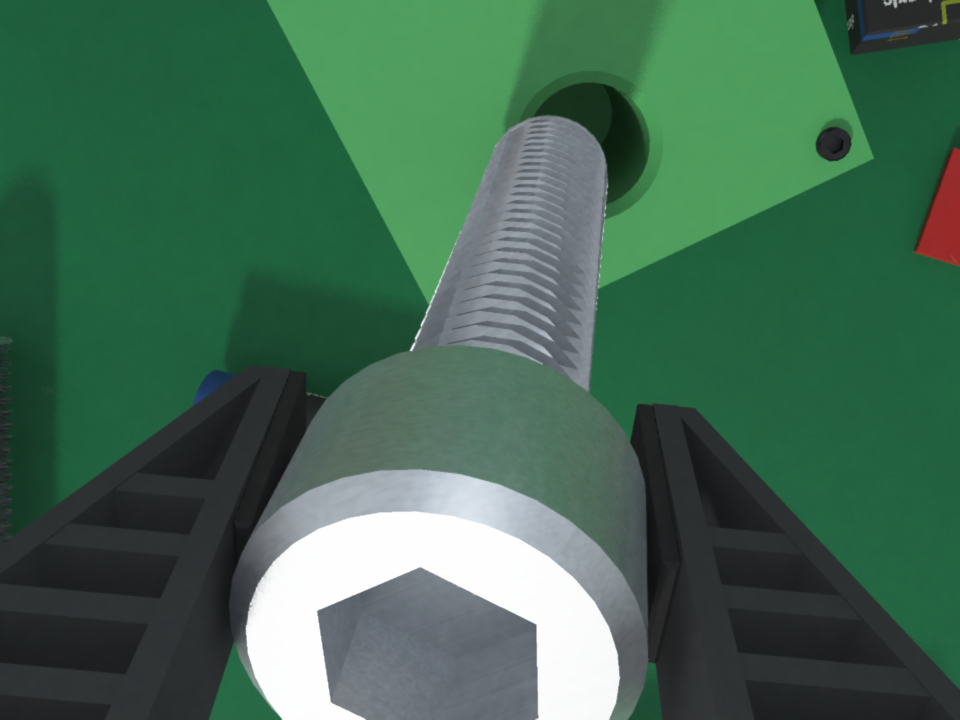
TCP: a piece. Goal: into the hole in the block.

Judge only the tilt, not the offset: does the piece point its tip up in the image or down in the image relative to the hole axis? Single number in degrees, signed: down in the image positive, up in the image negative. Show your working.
Tip at (549, 171)
50 mm back along its center line: (518, 296)
If it were straight, that would be at (568, 228)
The difference has a component of 70.7 px down in the image
At about 7.97 px/mm, that's 70.7 / 7.97 = 8.9 mm
Its tail end leans asin(8.9 / 50) = 10° that way, so its tip points up in the image
So: -10
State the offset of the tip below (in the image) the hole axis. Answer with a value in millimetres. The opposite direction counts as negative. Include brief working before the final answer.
Tip at (549, 171), hole at (588, 147)
Gap along the axis ≈ 5.9 mm
Pushed straight in, it lands at (547, 166)
Its miss has a component of 18.9 px down in the image
Scale that way ≈ 5.88 px/mm
Offset = 18.9 / 5.88 = 3.2 mm
So: 3.2
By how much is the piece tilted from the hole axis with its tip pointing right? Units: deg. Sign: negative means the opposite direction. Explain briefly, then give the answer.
Tip at (549, 171)
50 mm back along its center line: (518, 296)
If it were straight, that would be at (568, 228)
The difference has a component of 47.8 px left
At about 8.14 px/mm, that's 47.8 / 8.14 = 5.9 mm
Its tail end leans asin(5.9 / 50) = 7° that way, so its tip points right
So: 7
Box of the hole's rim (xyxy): [526, 83, 651, 210]
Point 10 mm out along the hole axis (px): (593, 154)
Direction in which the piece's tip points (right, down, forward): [0.13, -0.47, 0.87]
